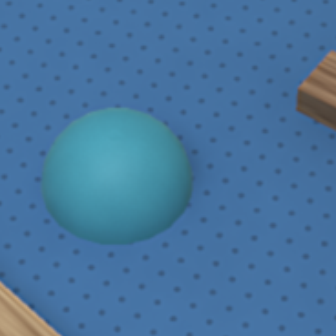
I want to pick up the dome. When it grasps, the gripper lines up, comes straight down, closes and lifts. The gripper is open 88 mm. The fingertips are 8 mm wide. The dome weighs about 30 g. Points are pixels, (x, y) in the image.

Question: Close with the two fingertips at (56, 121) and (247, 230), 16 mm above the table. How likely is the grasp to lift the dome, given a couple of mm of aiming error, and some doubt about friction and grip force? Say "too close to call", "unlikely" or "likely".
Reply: too close to call
